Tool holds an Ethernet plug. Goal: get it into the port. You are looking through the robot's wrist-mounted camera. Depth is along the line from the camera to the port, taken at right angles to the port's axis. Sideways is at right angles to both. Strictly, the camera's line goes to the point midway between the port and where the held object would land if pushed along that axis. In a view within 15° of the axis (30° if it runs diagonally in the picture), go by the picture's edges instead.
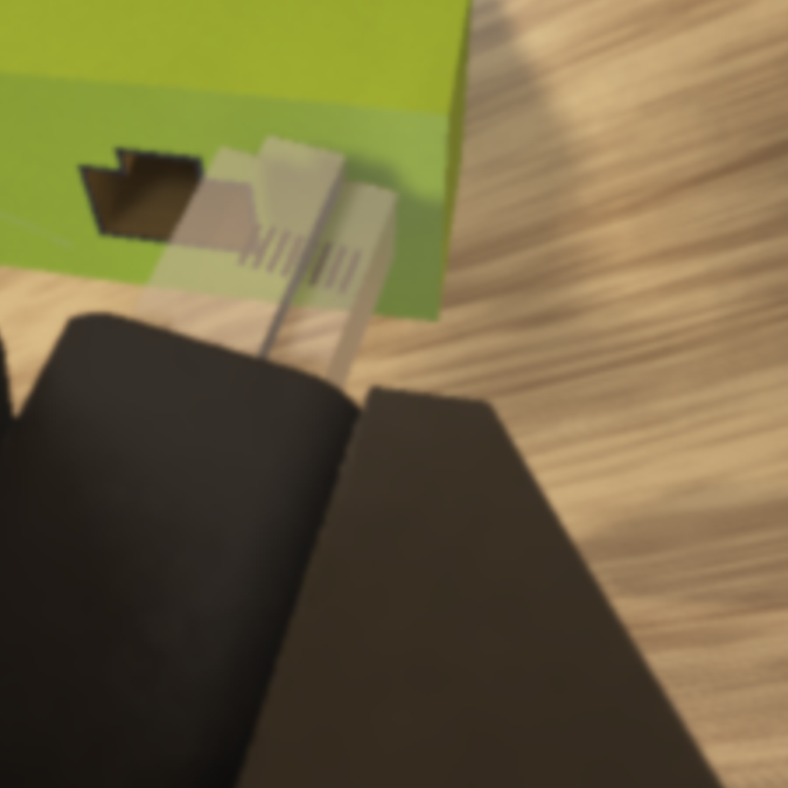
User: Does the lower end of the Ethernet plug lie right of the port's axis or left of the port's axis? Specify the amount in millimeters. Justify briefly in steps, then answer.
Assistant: Tip at [309, 200], port at [170, 210]
Gap along the axis ≈ 3.3 mm
Pushed straight in, it lands at [319, 163]
Its miss has a component of 127.4 px right
Scale that way ≈ 14.45 px/mm
Offset = 127.4 / 14.45 = 8.8 mm
So: 8.8 mm right

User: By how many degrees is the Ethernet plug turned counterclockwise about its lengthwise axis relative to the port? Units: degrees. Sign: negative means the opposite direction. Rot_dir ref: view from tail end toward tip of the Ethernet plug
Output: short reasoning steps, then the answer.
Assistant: Across its tip, its midline runs from [226, 177] to [396, 223]
Matched to the port, that would run from [226, 180] to [396, 220]
So it's rolled about 2° clockwise
So: -2

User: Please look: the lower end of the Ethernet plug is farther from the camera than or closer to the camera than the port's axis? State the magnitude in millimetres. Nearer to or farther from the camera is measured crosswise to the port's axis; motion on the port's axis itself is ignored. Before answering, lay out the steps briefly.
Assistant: Tip at [309, 200], port at [170, 210]
Gap along the axis ≈ 3.3 mm
Pushed straight in, it lands at [319, 163]
Its miss has a component of 90.4 px closer to the camera
Scale that way ≈ 9.12 px/mm
Offset = 90.4 / 9.12 = 9.9 mm
So: 9.9 mm closer

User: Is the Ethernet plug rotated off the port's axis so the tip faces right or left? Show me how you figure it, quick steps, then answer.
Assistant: Tip at [309, 200]
30 mm back along its center line: [120, 637]
If it were straight, that would be at [202, 656]
The difference has a component of 83.1 px left
At about 19.86 px/mm, that's 83.1 / 19.86 = 4.2 mm
Its tail end leans asin(4.2 / 30) = 8° that way, so its tip points right
So: right

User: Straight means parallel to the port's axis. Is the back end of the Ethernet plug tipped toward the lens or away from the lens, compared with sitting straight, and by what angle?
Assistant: Away from the lens, 4°

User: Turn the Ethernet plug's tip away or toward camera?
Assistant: away
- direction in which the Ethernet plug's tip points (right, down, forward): [0.24, -0.74, 0.63]
